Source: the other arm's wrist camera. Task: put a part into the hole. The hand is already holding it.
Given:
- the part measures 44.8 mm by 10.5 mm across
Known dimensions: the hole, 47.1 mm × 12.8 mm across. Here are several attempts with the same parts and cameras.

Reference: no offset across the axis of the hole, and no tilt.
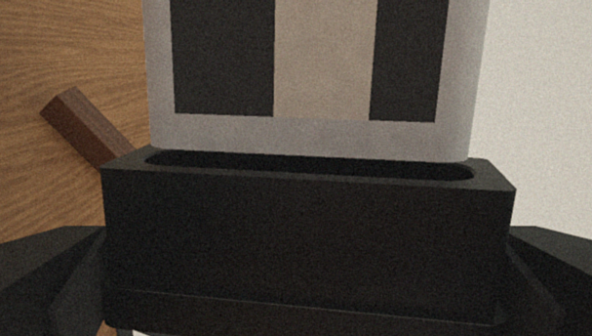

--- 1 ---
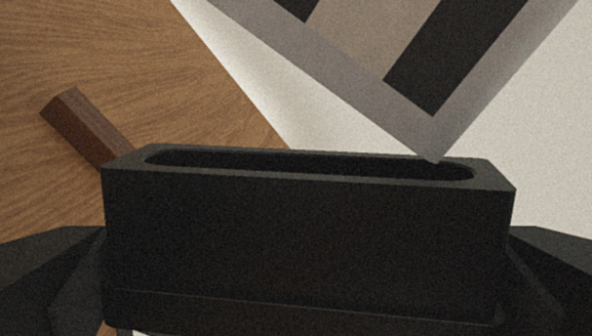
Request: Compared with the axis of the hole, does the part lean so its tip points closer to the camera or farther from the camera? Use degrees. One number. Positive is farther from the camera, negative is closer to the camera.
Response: +9.7
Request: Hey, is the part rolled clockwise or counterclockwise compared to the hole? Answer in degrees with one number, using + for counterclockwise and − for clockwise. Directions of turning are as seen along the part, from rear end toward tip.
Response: -2.4
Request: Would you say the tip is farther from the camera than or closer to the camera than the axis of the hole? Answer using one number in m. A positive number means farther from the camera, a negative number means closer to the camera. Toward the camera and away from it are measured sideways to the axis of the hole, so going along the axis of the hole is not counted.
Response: +0.0036
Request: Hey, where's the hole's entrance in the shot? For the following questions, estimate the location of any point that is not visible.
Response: [302, 162]
